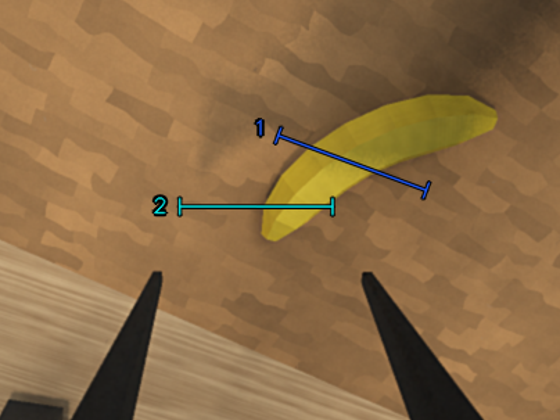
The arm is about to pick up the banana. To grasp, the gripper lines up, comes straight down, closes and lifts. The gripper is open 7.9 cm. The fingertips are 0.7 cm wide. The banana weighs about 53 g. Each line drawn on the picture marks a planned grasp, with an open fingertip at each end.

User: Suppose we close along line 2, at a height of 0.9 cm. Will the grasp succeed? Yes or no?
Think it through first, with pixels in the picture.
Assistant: Open fingertips: (179, 206) and (332, 206)
Way in: clear.
The fingers overlap it by 1.5 cm from their tips.
They meet a corner or a slope.
That's too steep for friction to hold.
Answer: No
